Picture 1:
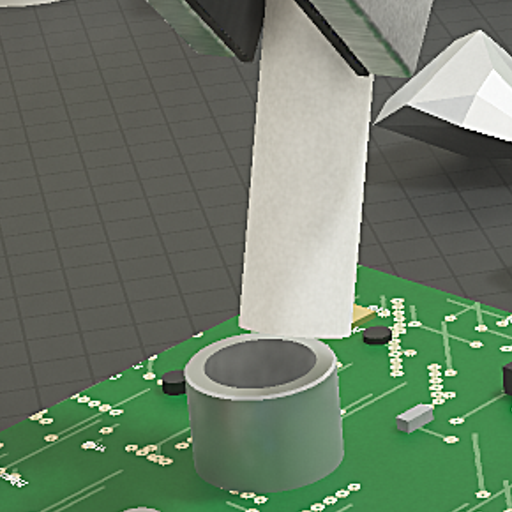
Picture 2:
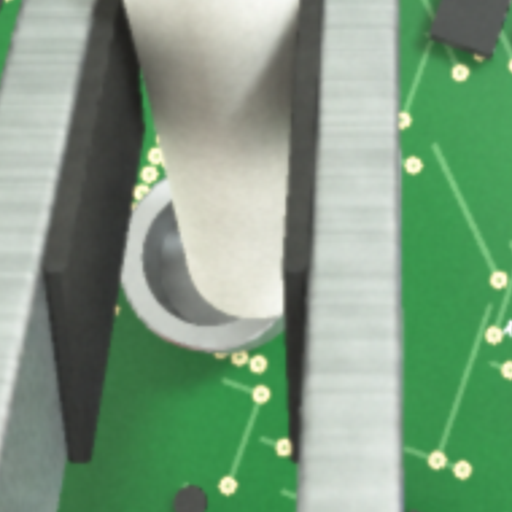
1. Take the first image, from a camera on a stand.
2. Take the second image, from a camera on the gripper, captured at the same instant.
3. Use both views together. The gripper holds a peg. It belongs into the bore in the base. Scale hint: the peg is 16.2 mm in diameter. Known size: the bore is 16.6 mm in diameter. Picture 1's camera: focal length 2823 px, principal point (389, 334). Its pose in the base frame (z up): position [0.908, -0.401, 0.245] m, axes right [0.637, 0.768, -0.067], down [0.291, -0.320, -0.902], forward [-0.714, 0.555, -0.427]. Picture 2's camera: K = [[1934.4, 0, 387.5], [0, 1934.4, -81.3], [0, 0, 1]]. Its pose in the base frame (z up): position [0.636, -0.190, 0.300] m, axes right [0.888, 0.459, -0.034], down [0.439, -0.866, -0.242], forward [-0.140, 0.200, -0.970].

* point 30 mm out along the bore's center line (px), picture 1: (241, 172)
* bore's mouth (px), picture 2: (210, 255)
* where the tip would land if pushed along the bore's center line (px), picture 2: (262, 257)
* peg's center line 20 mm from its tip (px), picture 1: (306, 191)
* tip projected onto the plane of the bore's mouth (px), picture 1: (298, 368)
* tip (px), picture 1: (294, 329)
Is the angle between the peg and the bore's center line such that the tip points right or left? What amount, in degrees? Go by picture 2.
1° left
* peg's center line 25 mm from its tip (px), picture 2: (240, 153)
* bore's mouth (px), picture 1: (260, 363)
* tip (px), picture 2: (257, 253)
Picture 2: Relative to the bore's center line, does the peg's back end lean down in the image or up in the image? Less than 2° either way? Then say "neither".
up
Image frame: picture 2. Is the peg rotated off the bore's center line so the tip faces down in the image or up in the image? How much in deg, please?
20° down
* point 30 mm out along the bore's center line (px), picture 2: (175, 235)
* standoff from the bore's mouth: 0.0062 m
